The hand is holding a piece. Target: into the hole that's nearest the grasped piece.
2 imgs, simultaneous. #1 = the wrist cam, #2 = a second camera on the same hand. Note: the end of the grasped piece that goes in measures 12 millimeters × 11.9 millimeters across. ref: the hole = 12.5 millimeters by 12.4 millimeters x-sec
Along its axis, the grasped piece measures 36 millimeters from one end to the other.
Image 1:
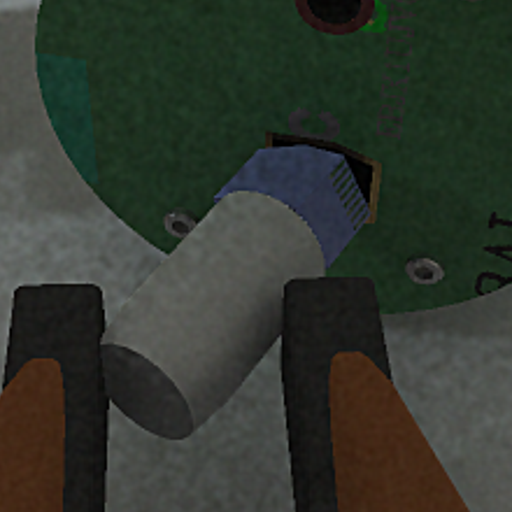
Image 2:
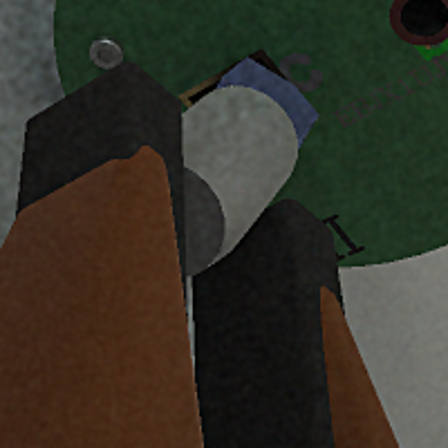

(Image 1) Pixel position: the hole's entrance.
(320, 183)
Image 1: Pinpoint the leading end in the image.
(318, 185)
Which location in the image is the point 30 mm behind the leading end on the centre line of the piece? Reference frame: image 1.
(176, 350)
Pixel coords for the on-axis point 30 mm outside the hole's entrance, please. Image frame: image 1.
(266, 371)
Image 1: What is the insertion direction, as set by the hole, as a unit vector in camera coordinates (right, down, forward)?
[0.31, -0.65, 0.69]
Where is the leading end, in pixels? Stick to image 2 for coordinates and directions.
(266, 116)
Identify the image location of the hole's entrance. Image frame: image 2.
(250, 110)
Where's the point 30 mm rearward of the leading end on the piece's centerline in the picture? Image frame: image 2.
(187, 197)
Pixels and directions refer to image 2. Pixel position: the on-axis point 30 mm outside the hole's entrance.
(220, 253)
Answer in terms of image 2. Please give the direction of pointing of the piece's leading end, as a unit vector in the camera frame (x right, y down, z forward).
[0.40, -0.22, 0.89]
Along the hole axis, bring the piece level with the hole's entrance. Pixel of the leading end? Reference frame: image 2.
(268, 102)
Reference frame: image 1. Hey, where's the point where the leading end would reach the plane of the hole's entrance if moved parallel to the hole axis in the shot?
(323, 166)
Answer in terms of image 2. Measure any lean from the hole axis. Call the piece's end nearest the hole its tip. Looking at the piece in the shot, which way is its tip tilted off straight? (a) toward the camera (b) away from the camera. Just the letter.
b
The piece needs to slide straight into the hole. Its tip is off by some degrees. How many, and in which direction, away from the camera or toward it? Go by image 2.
13 degrees, away from the camera.
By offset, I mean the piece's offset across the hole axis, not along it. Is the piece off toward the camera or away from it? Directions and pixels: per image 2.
toward
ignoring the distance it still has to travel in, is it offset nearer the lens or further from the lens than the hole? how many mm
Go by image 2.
nearer the lens, 2.0 mm
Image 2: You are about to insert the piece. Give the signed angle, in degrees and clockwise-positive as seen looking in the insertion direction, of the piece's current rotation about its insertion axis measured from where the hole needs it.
-30°
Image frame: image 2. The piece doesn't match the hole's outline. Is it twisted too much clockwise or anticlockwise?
anticlockwise
